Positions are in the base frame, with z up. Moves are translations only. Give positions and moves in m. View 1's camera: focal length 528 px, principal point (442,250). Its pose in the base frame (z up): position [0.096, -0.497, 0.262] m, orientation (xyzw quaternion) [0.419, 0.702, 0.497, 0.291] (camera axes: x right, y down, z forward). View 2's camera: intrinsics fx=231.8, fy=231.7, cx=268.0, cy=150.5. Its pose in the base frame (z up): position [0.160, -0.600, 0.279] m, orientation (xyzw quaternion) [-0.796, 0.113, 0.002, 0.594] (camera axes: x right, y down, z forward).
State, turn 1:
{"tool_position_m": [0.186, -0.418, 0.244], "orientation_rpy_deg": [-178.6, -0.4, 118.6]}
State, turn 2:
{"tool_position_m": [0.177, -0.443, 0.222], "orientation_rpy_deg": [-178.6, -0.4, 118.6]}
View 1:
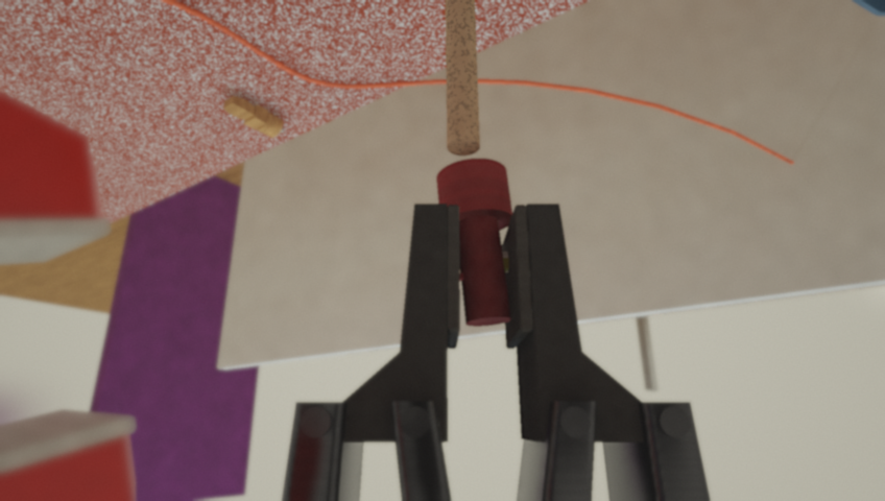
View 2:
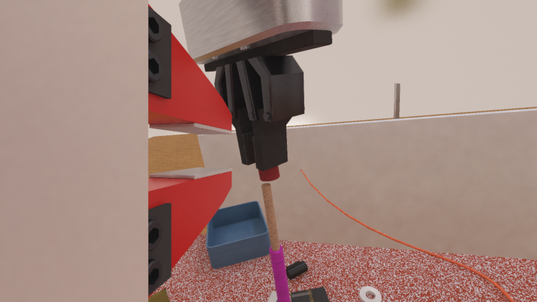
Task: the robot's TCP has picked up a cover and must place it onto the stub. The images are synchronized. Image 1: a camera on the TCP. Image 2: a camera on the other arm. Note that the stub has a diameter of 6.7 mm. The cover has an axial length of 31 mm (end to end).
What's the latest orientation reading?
[-178.6, -0.4, 118.6]
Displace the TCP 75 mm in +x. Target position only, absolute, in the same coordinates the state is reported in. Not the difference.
[0.252, -0.443, 0.222]
